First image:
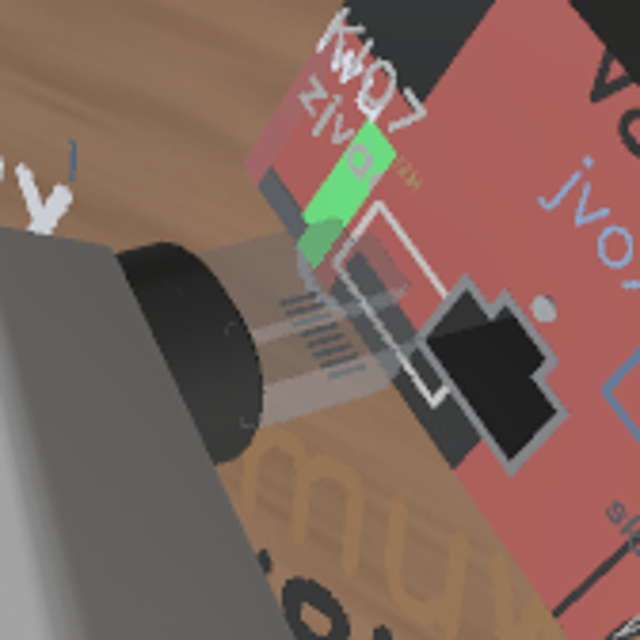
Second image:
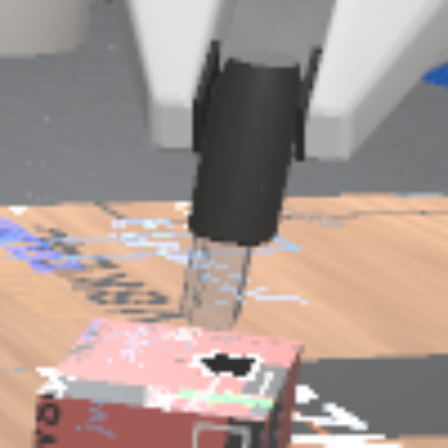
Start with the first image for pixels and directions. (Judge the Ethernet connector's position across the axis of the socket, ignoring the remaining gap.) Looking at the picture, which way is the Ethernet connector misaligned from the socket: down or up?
Up
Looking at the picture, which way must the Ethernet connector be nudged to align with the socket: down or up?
Down
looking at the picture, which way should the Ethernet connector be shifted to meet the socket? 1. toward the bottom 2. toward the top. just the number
1
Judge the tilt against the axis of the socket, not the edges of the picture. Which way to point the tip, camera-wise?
Away from the camera.
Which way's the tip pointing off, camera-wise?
Toward the camera.
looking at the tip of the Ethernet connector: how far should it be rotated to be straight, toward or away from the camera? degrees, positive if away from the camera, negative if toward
+3.9°
